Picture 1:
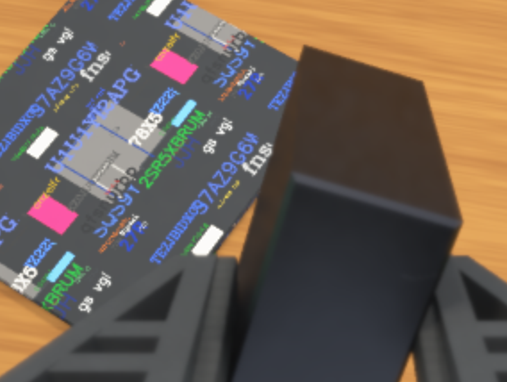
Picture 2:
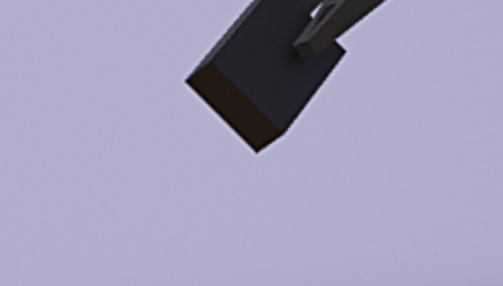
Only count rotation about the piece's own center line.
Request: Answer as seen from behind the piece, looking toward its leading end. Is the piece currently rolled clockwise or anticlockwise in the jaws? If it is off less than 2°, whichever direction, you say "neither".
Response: Clockwise

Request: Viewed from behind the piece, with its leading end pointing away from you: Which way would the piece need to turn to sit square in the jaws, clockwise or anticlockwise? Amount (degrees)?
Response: Anticlockwise, 17°

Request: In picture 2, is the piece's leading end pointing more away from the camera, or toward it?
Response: Toward

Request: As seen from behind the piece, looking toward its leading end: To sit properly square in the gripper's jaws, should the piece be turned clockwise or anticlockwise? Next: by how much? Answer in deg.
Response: Anticlockwise, 17°

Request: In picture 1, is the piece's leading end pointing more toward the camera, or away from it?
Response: Away
